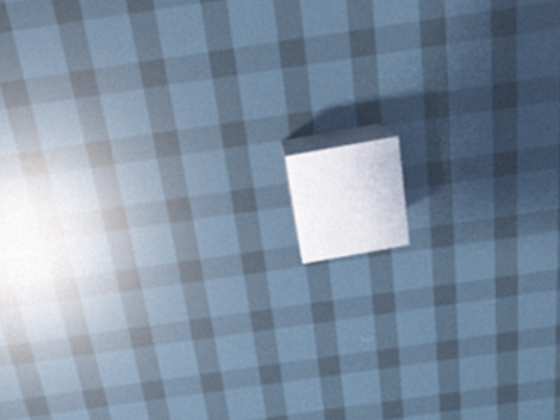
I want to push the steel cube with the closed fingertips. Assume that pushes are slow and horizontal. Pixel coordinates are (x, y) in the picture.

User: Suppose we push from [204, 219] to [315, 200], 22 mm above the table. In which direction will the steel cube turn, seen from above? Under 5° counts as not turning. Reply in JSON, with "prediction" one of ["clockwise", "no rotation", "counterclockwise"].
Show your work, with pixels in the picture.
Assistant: In the picture, it goes mostly right.
The center of mass is at [341, 190]. Projected to the push's height, it's at [344, 194].
The push's line passes through the center of mass.
Pushing right, through the center of mass, slides it with almost no turn.
Answer: {"prediction": "no rotation"}
